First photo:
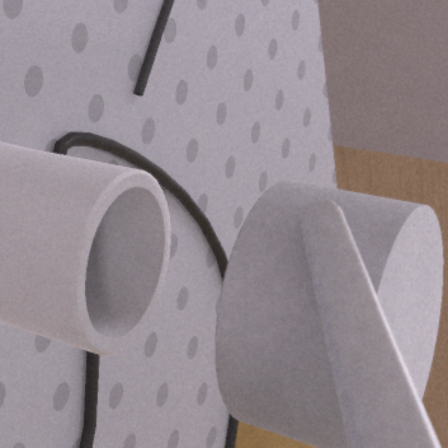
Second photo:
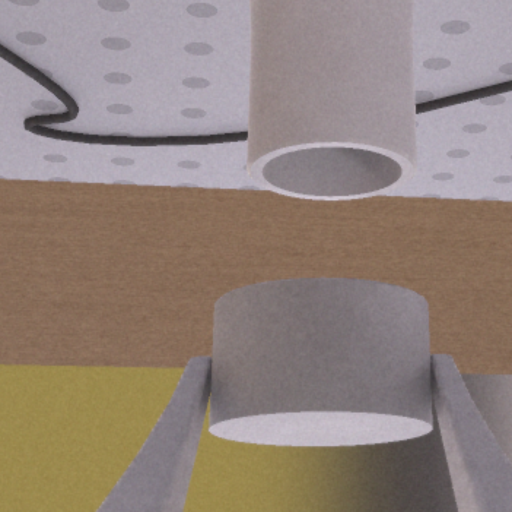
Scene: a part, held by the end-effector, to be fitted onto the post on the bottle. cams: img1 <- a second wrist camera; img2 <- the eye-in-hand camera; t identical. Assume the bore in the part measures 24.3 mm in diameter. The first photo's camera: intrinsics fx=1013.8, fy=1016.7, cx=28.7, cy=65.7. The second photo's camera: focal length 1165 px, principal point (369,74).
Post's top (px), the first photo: (127,262)
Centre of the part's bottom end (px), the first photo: (268,299)
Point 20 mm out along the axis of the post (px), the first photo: (276,300)
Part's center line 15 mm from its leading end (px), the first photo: (397,332)
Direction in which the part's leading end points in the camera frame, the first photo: [-0.80, -0.11, 0.59]
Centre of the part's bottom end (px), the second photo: (321,305)
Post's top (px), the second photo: (332,173)
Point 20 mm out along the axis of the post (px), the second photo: (332,316)
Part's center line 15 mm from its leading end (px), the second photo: (321,423)
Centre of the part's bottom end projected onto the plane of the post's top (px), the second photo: (322,175)
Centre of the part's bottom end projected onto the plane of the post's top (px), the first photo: (133,264)
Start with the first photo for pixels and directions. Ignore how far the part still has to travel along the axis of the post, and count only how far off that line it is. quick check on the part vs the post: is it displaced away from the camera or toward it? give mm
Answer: away from the camera, 1.7 mm
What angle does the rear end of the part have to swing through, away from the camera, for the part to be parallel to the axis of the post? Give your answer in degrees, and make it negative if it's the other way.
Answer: 0
